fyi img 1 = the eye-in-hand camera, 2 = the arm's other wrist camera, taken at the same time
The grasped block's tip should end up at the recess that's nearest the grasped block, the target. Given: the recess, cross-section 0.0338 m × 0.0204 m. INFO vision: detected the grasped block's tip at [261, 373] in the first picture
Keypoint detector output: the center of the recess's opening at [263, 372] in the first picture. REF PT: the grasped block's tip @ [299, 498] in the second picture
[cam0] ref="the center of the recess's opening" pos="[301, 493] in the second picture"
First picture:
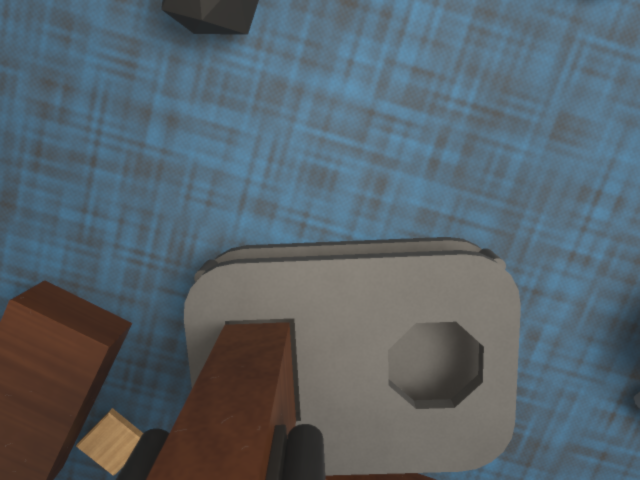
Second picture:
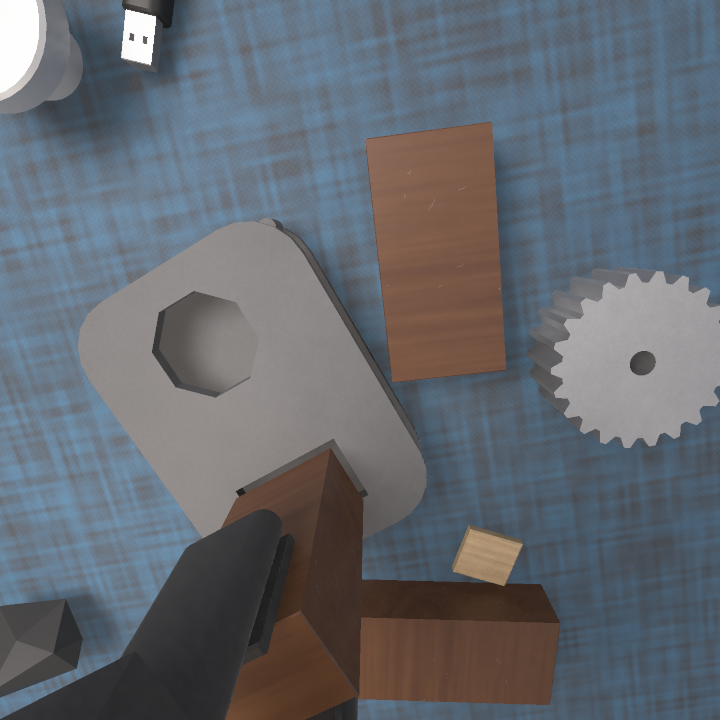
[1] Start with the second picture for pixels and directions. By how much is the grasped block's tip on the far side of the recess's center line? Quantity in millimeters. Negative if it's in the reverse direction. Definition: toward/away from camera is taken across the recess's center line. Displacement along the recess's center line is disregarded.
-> 1
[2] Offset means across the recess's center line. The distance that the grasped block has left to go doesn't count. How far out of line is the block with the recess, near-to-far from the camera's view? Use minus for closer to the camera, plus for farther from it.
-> +1 mm
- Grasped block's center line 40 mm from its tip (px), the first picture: [236, 465]
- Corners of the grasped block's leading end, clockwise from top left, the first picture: [224, 324], [289, 321], [296, 420], [234, 422]
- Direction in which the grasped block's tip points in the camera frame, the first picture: [0.02, -0.23, 0.97]
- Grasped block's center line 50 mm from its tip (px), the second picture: [265, 625]
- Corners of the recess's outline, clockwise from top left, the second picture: [235, 491], [333, 438], [368, 494], [272, 544]
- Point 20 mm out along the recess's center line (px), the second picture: [291, 531]
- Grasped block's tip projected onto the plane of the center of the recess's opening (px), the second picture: [300, 495]
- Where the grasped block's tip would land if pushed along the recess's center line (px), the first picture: [262, 370]
